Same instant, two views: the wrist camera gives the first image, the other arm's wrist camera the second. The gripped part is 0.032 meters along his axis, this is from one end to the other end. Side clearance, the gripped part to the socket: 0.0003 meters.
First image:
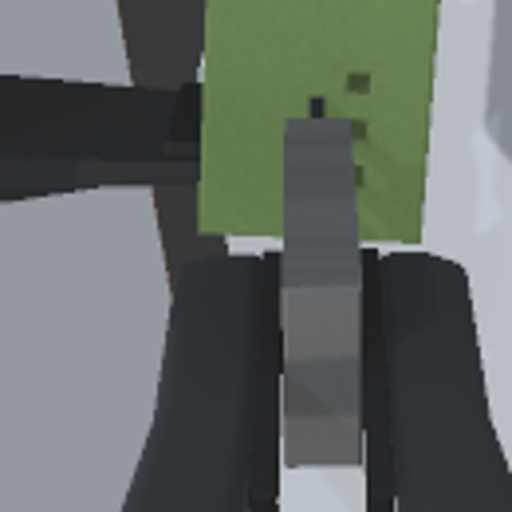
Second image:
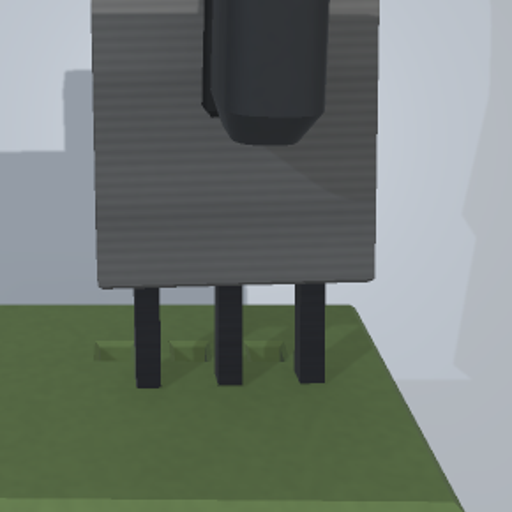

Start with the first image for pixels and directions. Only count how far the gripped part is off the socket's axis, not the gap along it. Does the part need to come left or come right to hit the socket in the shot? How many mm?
Right, 4 mm
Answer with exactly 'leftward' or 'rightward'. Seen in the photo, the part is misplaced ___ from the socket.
leftward
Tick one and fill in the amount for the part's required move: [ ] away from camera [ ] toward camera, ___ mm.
Toward camera, 2 mm
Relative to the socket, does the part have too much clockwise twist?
No.
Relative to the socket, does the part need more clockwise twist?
Yes.
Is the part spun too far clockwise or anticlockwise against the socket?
anticlockwise
